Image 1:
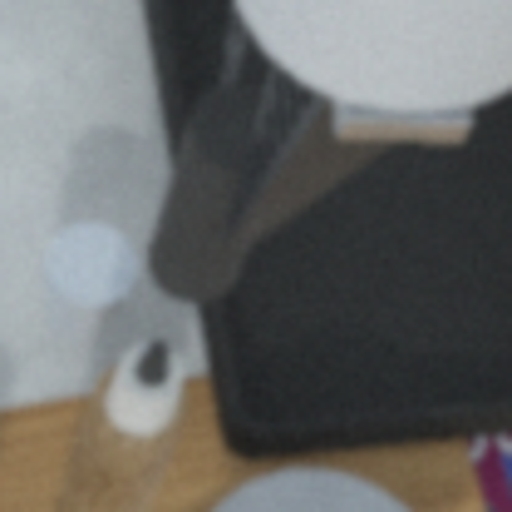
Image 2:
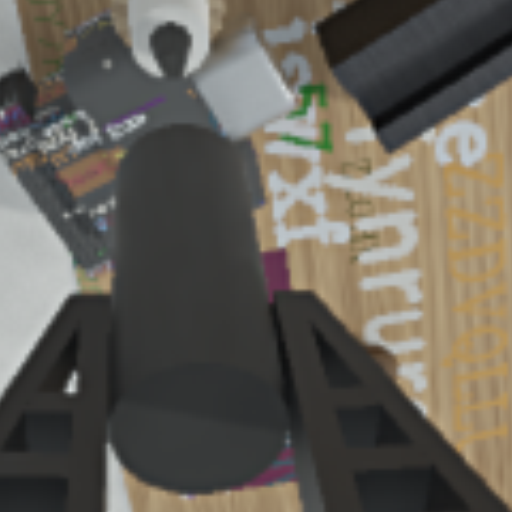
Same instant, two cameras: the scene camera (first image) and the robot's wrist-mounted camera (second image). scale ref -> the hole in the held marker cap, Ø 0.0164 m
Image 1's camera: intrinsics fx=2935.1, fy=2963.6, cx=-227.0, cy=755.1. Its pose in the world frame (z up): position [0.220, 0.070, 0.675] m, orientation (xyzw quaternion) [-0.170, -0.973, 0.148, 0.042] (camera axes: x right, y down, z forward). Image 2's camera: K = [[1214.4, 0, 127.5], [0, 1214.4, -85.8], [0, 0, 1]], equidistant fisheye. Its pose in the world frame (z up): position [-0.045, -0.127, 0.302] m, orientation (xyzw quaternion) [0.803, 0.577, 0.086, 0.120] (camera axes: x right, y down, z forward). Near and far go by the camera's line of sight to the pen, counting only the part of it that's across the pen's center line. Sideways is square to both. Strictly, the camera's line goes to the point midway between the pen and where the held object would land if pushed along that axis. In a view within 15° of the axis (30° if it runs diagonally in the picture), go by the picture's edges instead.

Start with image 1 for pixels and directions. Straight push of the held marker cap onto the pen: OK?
Yes. It's lined up and straight, so push it straight on.
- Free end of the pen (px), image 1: [159, 350]
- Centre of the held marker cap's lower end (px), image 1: [192, 261]
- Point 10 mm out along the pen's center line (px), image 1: [166, 328]
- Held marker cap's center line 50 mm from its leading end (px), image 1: [238, 131]
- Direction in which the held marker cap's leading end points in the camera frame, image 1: [-0.03, 0.31, 0.95]
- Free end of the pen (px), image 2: [172, 66]
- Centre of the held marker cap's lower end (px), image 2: [180, 181]
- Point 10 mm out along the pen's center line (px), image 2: [174, 92]
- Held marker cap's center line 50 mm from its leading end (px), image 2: [198, 420]
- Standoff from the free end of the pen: 39.4 mm
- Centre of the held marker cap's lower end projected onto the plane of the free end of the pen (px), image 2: [171, 64]
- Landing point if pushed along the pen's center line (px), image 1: [160, 349]
